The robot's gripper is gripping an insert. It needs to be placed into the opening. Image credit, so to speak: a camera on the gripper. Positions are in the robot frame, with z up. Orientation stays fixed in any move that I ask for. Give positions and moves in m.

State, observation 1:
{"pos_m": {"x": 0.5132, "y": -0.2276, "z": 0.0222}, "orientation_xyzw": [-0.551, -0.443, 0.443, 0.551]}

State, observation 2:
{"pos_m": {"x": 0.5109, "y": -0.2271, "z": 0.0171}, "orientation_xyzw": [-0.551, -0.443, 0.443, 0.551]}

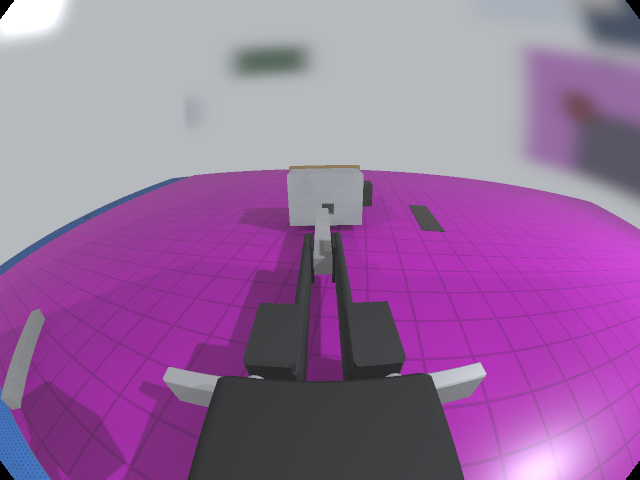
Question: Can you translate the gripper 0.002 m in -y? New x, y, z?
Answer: {"x": 0.5109, "y": -0.2291, "z": 0.0171}
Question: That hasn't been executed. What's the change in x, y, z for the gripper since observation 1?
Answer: {"x": -0.0023, "y": 0.0005, "z": -0.0051}
